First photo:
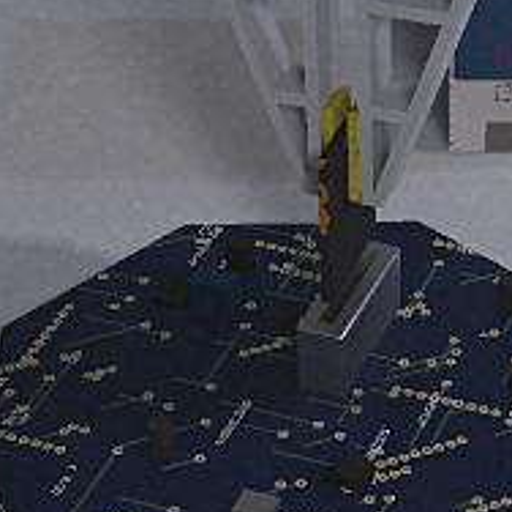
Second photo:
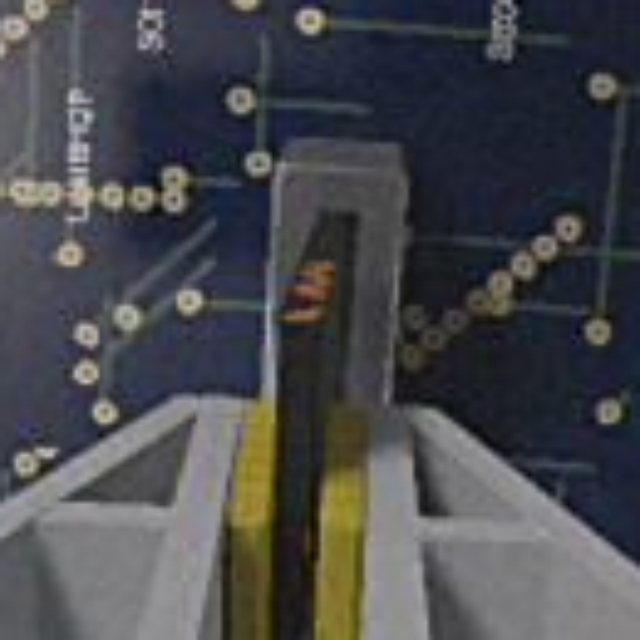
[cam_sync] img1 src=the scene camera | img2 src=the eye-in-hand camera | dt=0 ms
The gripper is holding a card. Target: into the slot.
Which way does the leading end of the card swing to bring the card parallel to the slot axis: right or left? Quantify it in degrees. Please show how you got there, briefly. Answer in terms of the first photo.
Leading end at x=349, y=265
30 mm back along its center line: x=347, y=132
If it were straight, that would be at x=346, y=128
The difference has a component of 0.4 px right
At about 5.57 px/mm, that's 0.4 / 5.57 = 0.1 mm
Its tail end leans asin(0.1 / 30) = 0° that way
Answer: 0°
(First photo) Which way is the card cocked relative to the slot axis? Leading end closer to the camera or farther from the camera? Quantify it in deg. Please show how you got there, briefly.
Leading end at x=349, y=265
30 mm back along its center line: x=347, y=132
If it were straight, that would be at x=346, y=128
The difference has a component of 4.0 px closer to the camera
At about 3.01 px/mm, that's 4.0 / 3.01 = 1.3 mm
Its tail end leans asin(1.3 / 30) = 2° that way, so its leading end points farther from the camera
Answer: 2° farther
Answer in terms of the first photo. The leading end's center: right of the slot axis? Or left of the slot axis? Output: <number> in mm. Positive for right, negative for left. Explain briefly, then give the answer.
Leading end at x=349, y=265, slot at x=349, y=285
Gap along the axis ≈ 4.9 mm
Pushed straight in, it lands at x=350, y=287
Its miss has a component of 0.6 px right
Scale that way ≈ 5.27 px/mm
Offset = 0.6 / 5.27 = 0.1 mm
Answer: 0.1
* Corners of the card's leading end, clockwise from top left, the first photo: x=366, y=228, x=376, y=230, x=332, y=304, x=321, y=302
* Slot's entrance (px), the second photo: x=327, y=378
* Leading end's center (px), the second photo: x=321, y=392
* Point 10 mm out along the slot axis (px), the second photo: x=322, y=418
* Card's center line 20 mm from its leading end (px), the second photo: x=304, y=474
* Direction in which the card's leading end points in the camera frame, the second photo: [0.07, -0.32, 0.94]
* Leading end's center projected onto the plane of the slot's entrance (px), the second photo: x=323, y=373
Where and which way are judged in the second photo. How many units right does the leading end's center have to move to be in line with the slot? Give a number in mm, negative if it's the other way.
0.3
